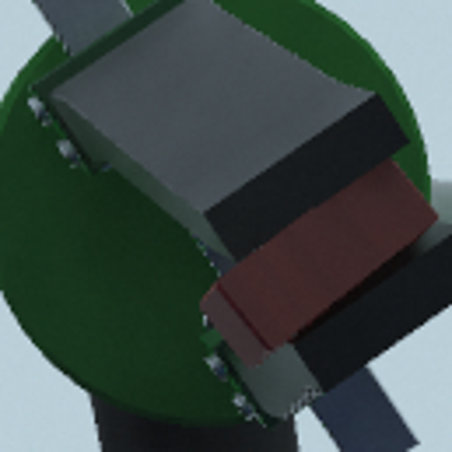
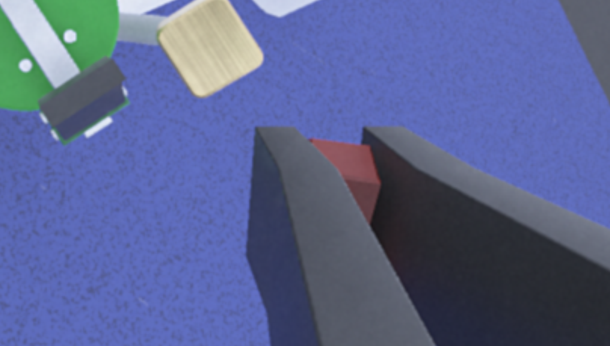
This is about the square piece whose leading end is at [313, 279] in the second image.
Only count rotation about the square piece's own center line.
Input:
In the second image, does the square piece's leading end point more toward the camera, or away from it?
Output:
Away

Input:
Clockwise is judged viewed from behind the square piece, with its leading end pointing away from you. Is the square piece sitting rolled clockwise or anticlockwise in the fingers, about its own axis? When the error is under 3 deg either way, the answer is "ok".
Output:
Clockwise
